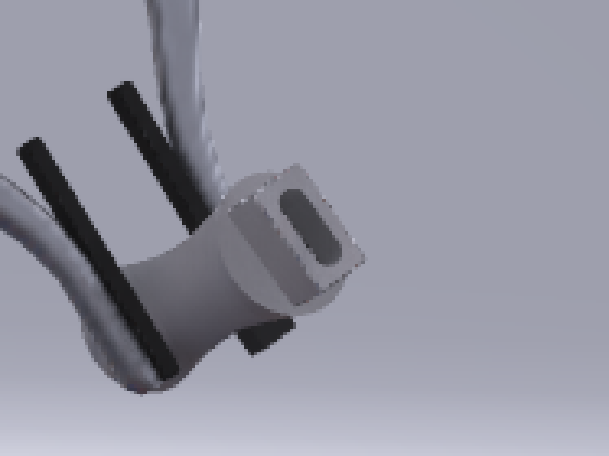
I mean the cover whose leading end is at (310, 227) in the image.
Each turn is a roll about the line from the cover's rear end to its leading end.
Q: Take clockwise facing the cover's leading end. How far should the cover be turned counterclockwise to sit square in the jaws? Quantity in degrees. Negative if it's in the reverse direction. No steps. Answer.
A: -4

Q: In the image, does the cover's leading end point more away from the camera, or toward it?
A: toward
